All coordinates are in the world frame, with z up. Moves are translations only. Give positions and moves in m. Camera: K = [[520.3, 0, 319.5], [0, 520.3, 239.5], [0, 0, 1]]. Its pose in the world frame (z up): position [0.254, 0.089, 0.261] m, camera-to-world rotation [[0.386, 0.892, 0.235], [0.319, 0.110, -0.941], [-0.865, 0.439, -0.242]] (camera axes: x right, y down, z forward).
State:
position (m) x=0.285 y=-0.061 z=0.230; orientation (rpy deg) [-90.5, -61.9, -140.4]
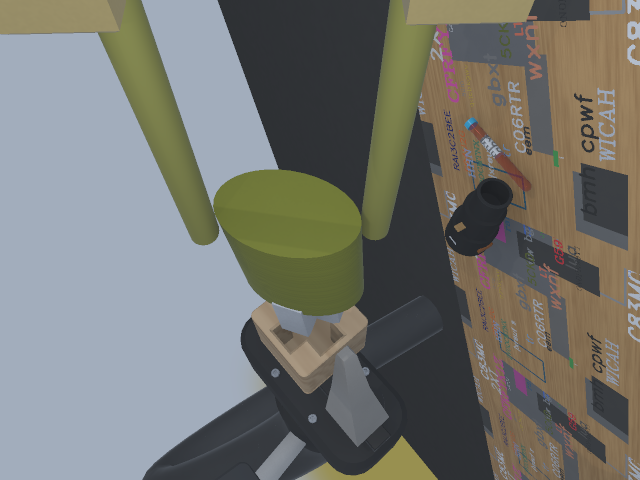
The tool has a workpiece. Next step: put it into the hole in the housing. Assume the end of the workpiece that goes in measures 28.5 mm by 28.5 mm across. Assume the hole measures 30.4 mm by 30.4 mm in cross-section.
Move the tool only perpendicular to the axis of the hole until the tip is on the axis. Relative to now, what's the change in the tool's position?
x=-0.002 y=-0.002 z=0.000
